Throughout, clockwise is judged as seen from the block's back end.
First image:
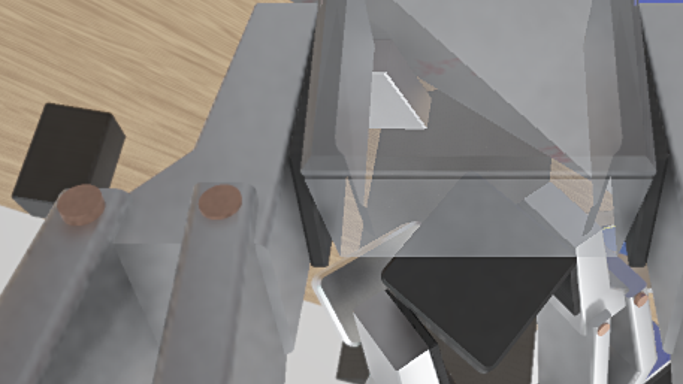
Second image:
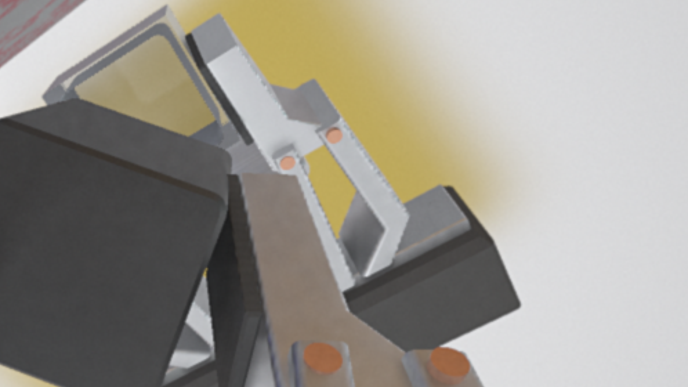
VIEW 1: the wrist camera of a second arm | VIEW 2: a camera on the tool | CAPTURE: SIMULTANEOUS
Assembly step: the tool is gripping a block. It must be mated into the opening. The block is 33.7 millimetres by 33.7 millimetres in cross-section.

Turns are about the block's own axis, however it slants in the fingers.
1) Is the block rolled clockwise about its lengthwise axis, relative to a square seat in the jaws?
Yes

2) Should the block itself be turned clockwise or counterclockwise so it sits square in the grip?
Counterclockwise

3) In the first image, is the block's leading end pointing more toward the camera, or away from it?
Toward

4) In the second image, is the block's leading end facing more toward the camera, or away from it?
Away
